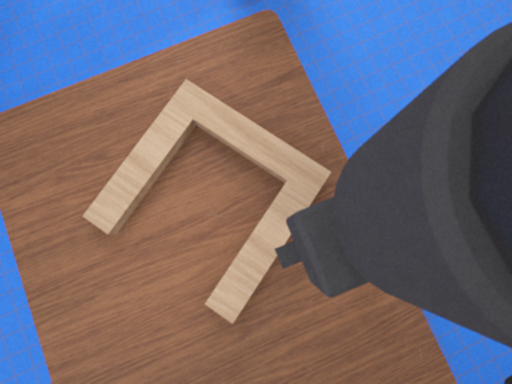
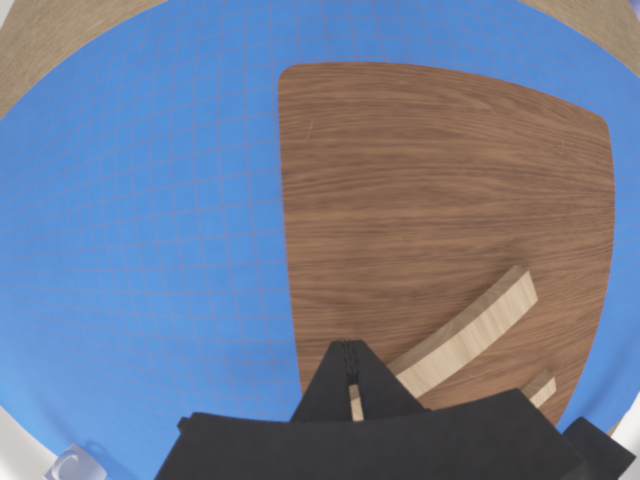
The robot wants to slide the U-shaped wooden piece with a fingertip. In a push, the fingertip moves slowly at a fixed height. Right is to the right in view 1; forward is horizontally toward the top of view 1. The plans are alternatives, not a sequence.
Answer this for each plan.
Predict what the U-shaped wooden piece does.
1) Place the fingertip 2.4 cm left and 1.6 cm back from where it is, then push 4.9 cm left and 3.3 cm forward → It slides along with almost no turn.
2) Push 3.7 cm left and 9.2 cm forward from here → It slides, and turns counterclockwise by about 25° (seen from above).
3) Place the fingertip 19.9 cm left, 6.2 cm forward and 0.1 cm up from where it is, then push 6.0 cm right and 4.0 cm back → It slides, and turns counterclockwise by about 10° (seen from above).
